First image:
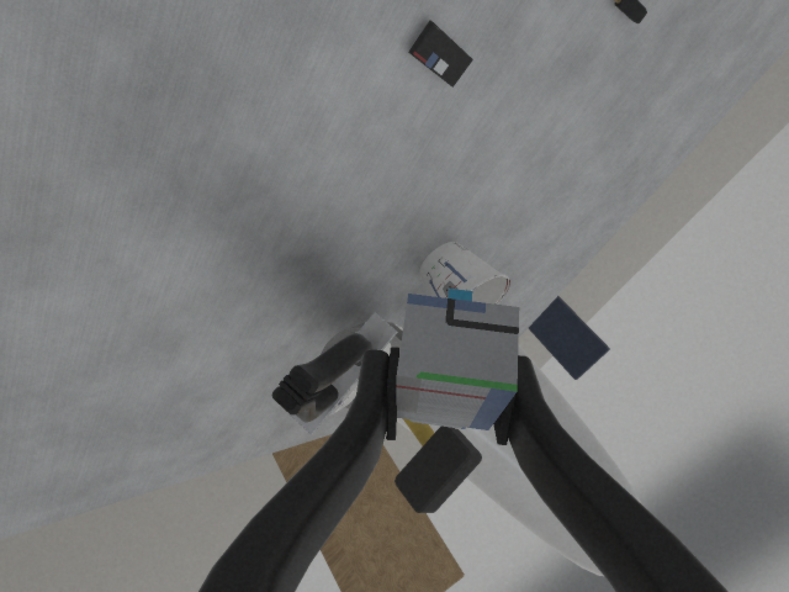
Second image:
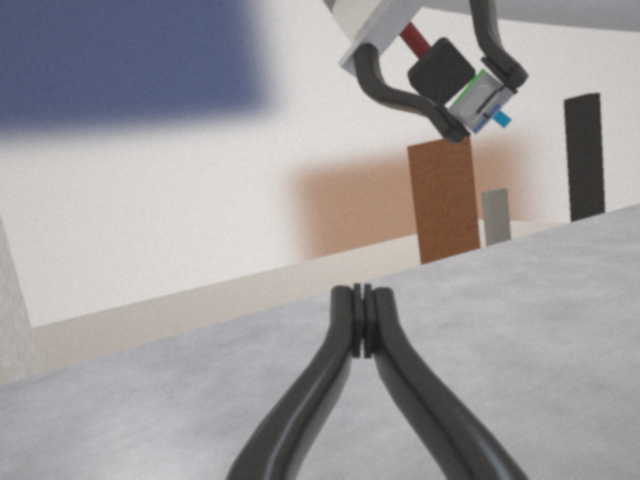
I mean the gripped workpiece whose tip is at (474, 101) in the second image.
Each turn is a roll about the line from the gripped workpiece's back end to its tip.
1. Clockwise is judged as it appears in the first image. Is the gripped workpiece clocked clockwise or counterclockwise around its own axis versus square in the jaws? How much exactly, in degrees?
clockwise, 6°
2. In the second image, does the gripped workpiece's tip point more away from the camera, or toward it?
toward
